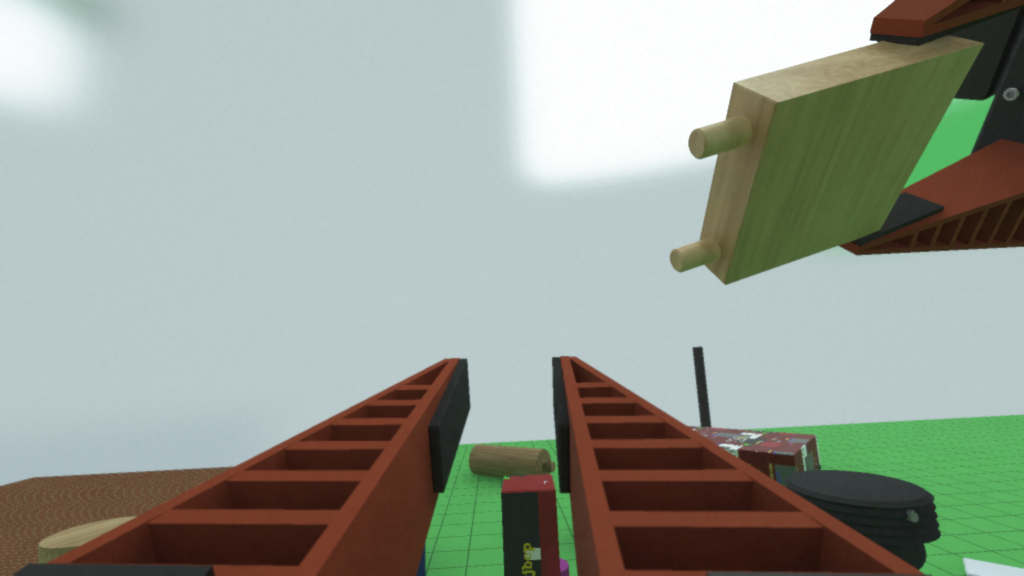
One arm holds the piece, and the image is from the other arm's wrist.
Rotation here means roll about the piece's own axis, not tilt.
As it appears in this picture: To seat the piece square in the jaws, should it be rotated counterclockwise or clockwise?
Counterclockwise

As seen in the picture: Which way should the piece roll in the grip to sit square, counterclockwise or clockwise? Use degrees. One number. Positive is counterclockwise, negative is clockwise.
7.3
